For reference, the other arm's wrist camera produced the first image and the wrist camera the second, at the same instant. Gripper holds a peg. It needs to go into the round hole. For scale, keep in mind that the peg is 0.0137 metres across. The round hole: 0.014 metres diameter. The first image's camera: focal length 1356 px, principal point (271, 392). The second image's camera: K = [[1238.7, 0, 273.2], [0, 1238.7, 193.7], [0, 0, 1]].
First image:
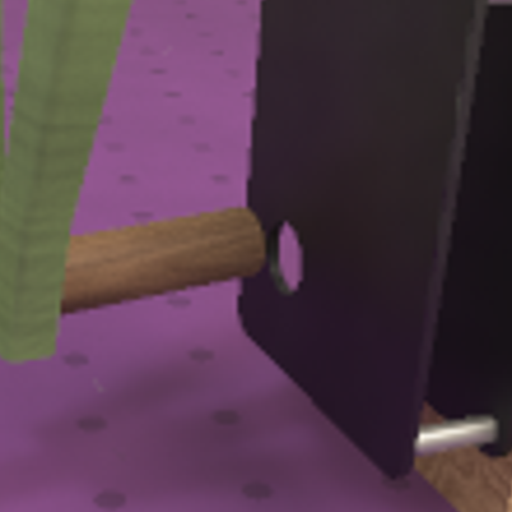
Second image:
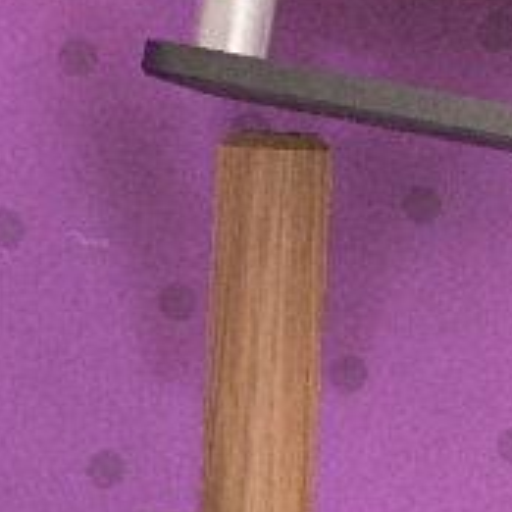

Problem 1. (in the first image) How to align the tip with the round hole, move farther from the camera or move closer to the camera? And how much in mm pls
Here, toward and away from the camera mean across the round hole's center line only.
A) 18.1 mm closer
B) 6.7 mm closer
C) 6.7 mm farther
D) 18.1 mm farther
B

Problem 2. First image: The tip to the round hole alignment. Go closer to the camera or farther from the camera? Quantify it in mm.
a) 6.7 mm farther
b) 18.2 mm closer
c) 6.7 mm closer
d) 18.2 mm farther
c

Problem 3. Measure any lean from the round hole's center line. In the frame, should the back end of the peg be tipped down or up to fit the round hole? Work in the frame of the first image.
up

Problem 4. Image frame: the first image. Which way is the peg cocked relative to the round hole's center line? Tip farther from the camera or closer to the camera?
Farther

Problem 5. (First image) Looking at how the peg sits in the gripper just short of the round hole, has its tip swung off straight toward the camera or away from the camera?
Its tip has swung 6° away from the camera.
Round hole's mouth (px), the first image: (284, 257)
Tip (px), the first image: (252, 239)
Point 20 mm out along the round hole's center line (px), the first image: (187, 269)
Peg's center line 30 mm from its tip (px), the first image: (115, 266)
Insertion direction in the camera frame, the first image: [0.89, -0.15, 0.42]
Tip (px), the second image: (275, 132)
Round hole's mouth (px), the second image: (345, 119)
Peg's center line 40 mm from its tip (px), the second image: (257, 464)
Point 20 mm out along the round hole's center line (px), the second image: (313, 284)
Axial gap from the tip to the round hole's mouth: 3.0 mm
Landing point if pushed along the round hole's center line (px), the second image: (280, 107)
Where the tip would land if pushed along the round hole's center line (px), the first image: (266, 238)

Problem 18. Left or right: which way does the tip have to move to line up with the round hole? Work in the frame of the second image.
Right

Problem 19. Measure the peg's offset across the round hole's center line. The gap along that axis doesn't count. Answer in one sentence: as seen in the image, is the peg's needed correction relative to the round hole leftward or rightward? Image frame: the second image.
Its needed correction is rightward.

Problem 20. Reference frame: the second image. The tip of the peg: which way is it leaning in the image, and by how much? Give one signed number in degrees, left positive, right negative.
7°

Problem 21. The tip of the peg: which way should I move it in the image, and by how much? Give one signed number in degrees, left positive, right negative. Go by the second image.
-7°
